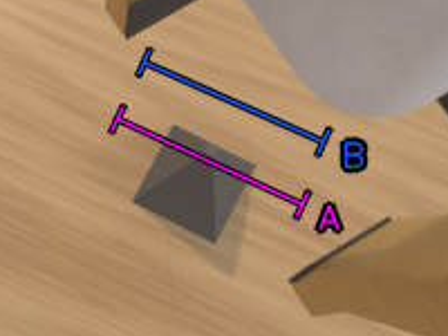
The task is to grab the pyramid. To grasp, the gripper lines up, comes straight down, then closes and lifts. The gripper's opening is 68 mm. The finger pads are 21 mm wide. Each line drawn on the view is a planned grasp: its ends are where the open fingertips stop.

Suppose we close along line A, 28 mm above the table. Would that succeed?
Yes.
